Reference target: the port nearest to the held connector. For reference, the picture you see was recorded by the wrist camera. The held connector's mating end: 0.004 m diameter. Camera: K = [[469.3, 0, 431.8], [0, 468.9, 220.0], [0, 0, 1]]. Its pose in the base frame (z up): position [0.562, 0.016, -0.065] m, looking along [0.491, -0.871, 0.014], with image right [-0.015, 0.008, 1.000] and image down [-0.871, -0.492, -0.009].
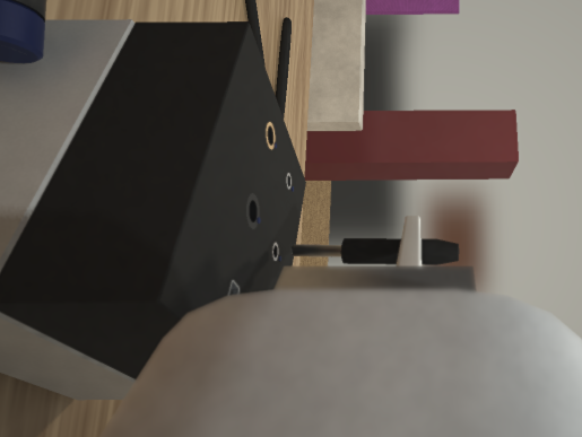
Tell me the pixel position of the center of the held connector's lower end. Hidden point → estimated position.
(292, 250)

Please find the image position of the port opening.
(275, 251)

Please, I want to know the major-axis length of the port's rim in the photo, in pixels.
13 px

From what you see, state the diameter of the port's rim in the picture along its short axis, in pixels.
4 px

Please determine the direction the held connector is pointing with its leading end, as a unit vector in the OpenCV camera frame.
[-0.99, 0.00, 0.11]

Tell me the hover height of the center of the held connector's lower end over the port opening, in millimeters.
6.8 mm

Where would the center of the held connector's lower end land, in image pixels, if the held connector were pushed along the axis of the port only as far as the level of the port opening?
(272, 250)

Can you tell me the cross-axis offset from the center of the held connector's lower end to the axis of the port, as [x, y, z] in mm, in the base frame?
[1.1, -3.0, 0.0]

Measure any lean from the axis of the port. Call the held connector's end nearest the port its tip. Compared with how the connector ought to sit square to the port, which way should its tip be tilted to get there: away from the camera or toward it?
Toward it

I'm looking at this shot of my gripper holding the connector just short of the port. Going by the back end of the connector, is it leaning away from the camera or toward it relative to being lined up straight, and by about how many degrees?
Toward the camera, 7°

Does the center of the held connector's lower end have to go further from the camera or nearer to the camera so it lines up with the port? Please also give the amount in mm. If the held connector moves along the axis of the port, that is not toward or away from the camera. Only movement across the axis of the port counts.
further, 3.1 mm

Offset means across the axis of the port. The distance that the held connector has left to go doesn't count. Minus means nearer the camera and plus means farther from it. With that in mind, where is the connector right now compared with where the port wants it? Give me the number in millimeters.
-3.1 mm

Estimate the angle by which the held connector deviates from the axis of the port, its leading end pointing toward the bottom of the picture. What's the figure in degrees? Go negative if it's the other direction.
-1

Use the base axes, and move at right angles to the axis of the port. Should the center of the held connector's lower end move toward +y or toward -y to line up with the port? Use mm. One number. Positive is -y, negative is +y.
+3.0

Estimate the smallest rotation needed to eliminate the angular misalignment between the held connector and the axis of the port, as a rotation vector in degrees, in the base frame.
[6, 4, 0]

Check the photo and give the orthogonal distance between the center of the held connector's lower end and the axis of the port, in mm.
3.2 mm
